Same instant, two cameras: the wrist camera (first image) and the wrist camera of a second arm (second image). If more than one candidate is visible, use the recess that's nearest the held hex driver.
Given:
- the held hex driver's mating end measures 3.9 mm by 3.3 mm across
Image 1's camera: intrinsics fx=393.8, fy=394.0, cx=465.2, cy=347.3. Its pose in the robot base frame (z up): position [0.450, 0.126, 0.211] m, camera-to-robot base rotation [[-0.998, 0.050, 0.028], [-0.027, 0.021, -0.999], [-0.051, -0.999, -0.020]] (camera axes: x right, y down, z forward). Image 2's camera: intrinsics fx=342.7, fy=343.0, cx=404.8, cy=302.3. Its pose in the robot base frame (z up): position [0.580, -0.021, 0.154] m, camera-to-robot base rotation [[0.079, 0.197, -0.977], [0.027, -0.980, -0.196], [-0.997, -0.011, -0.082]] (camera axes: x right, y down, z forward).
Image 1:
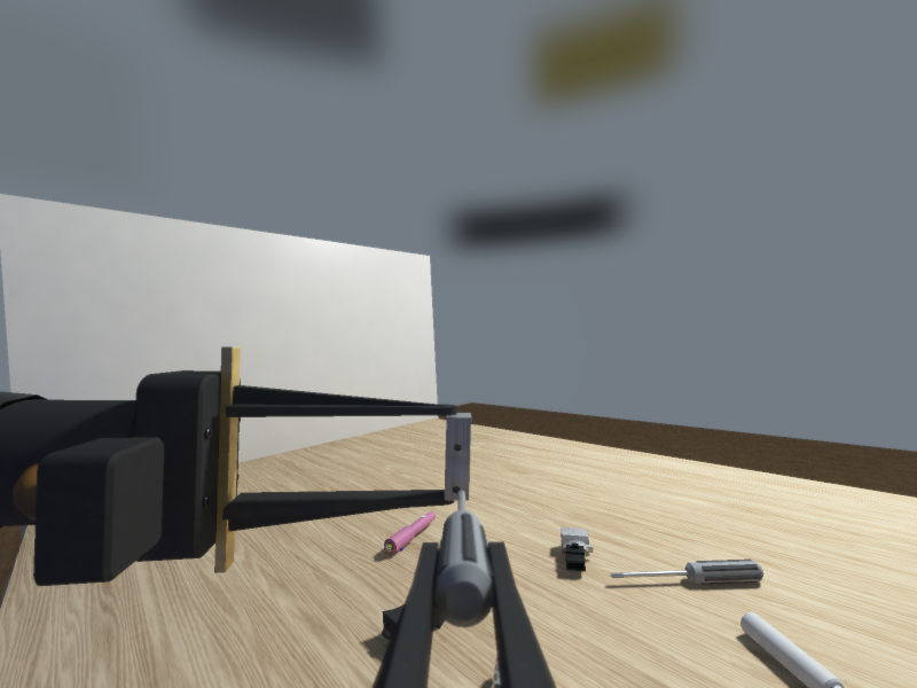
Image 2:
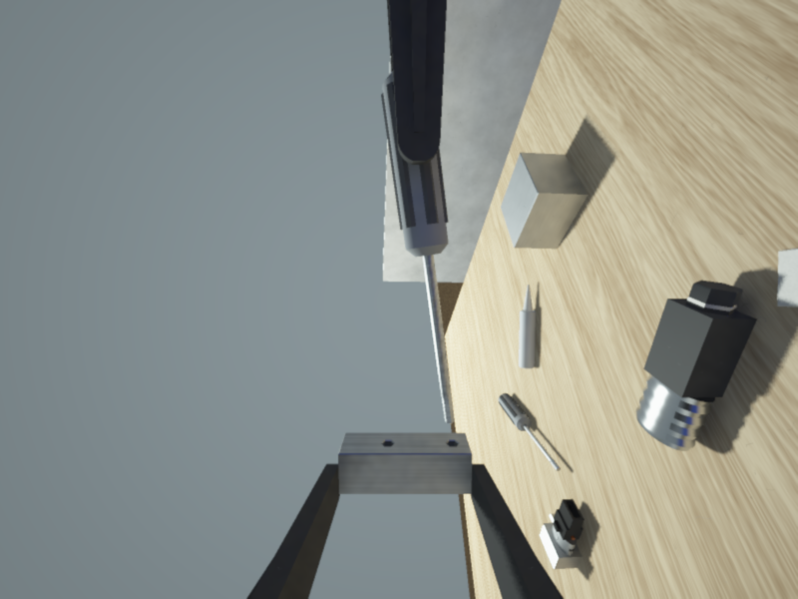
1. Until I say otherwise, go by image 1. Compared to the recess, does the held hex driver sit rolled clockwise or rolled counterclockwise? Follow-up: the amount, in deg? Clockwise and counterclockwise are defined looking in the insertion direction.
Hard to tell from this view: probably between 44° clockwise and 4° clockwise. I'd look again from closer, or from another side.

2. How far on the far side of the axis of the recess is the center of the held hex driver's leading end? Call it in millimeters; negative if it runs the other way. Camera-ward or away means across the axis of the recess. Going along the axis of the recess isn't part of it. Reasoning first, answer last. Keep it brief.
Image 1: leading end at (461, 493), recess at (456, 489)
Image 2: leading end at (450, 421), recess at (452, 443)
Let g be the gap along the axis, d the offset away from image 1's camera, and s the offset to the right in image 1
s ≈ 3.0 mm
In image 1 it looks 1.7 mm out along the axis: 0.34 g + 0.94 d - 0.02 s = 1.7
In image 2 it looks 7.5 mm out along the axis: 0.86 g + 0.08 d + 0.51 s = 7.5
Solving: g = 7.0 mm, d = -0.7 mm
So: -0.7

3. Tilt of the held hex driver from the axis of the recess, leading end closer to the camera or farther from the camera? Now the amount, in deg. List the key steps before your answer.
Leading end at (461, 493)
50 mm back along its center line: (462, 518)
If it were straight, that would be at (461, 535)
The difference has a component of 16.6 px closer to the camera
At about 2.34 px/mm, that's 16.6 / 2.34 = 7.1 mm
Its tail end leans asin(7.1 / 50) = 8° that way, so its leading end points farther from the camera
So: farther, 8°

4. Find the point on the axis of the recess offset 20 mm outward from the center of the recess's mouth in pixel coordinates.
(455, 503)

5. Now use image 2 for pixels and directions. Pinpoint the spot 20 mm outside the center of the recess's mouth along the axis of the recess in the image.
(453, 392)

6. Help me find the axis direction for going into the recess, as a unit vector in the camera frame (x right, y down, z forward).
[0.00, 0.99, 0.16]

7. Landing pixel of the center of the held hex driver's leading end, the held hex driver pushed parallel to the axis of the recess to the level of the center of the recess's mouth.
(449, 438)

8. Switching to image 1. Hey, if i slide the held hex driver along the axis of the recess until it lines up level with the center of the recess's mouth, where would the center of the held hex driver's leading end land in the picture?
(461, 488)

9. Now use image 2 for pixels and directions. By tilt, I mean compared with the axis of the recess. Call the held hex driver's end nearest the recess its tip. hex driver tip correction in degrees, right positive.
-8

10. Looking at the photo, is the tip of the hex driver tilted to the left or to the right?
To the right.
